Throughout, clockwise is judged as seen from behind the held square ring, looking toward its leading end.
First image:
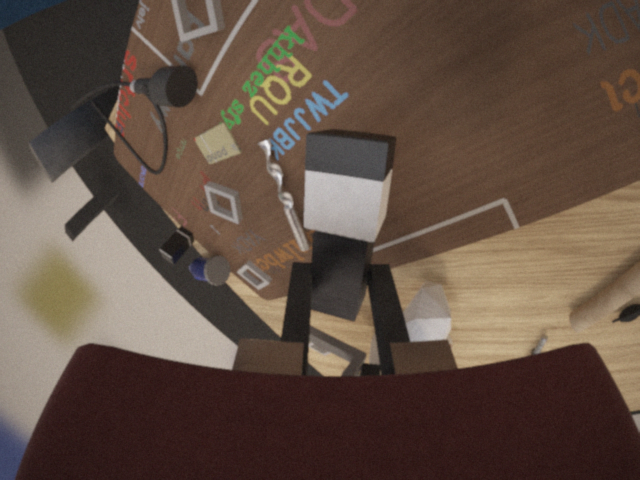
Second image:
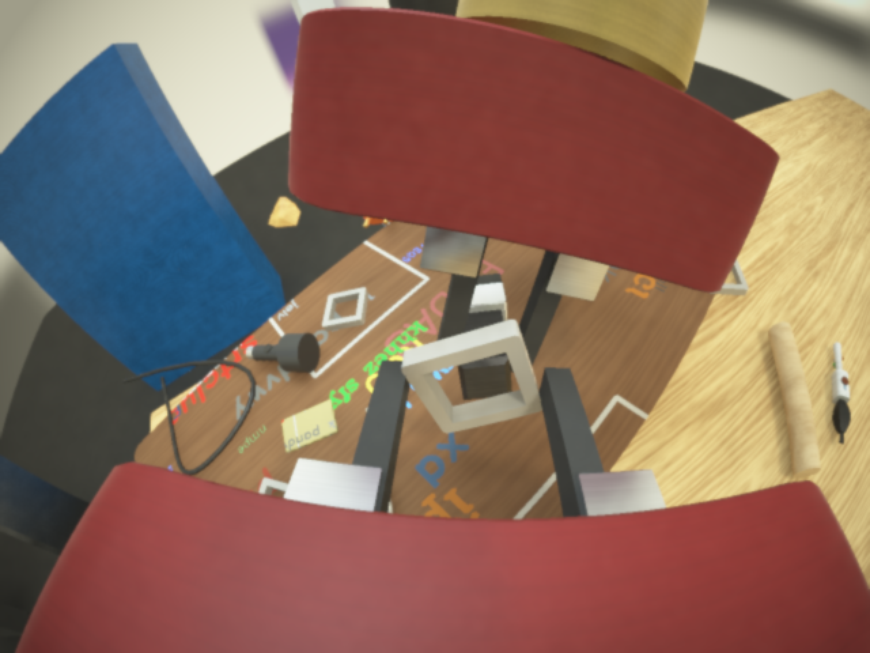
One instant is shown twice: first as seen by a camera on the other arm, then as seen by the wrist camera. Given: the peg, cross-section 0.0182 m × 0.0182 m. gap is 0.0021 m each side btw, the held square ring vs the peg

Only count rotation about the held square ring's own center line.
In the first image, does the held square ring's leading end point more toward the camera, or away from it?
Toward
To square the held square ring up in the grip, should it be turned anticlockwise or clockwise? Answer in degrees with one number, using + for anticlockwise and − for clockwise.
-23
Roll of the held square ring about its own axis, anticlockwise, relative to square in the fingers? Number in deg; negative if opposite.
23
